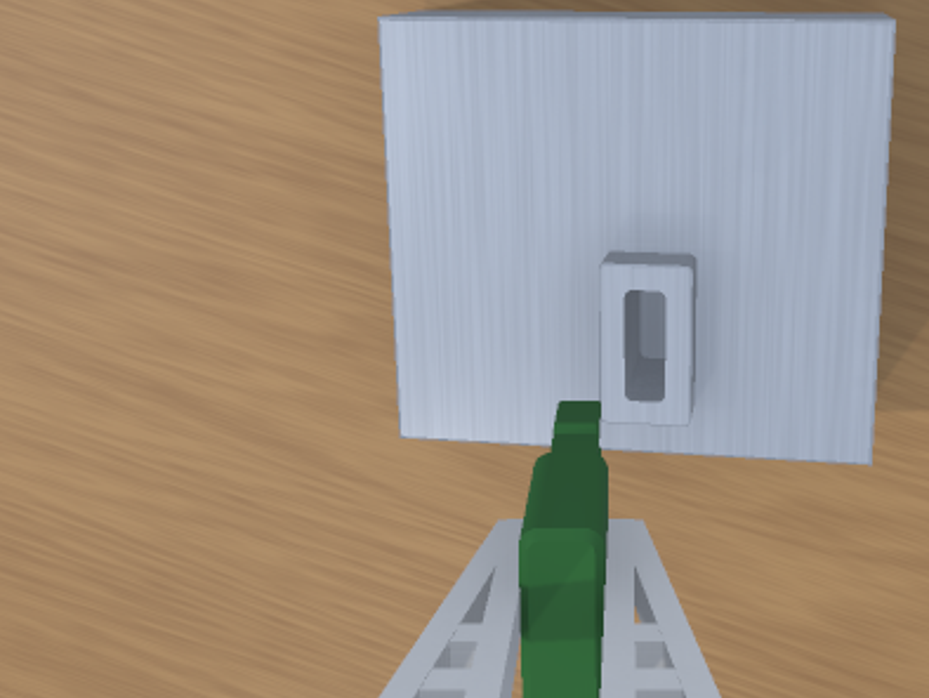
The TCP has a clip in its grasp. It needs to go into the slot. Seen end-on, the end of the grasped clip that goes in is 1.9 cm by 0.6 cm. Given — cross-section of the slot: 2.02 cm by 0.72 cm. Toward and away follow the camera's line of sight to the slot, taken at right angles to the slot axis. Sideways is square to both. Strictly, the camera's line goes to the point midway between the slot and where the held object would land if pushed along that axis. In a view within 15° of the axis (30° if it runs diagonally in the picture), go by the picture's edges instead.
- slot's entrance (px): (644,346)
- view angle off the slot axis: 20.8°
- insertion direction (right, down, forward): [0.13, -0.23, 0.96]
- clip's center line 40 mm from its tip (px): (563,620)
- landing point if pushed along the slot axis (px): (617,366)
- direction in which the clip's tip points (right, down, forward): [0.00, -0.23, 0.97]
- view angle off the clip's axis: 25.4°
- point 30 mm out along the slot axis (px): (619,415)
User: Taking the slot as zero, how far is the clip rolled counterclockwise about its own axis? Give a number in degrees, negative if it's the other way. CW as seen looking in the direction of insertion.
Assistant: 0.0
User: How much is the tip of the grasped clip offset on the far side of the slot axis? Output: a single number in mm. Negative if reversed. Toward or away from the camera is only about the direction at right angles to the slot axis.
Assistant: 5.2
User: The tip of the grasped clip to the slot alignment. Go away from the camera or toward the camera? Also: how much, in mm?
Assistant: toward, 5.2 mm
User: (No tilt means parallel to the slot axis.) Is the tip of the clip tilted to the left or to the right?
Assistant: The tip is tilted to the left.
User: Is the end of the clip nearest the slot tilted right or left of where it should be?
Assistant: left
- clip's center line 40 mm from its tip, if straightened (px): (514,617)
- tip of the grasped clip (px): (580,457)
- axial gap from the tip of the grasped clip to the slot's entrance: 36.8 mm
